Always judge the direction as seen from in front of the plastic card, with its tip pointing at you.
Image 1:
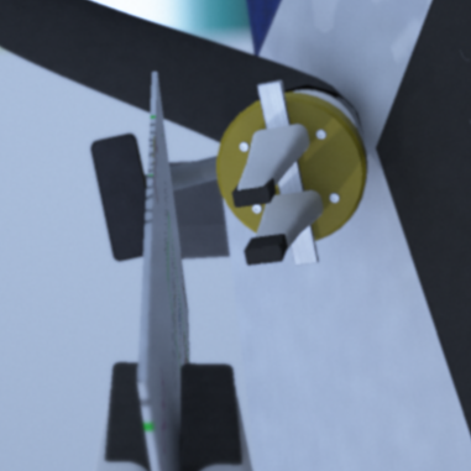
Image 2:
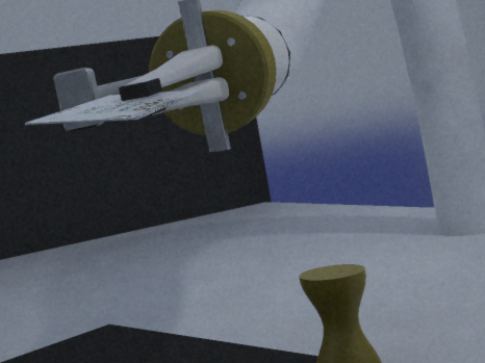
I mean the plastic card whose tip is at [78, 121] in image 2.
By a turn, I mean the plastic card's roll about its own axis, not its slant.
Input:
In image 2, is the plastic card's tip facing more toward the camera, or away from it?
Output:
Toward
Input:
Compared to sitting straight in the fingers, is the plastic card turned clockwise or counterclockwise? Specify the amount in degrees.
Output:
6° clockwise
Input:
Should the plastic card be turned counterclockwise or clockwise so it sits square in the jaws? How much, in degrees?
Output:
6° counterclockwise
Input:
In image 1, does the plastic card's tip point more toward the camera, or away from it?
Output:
Away
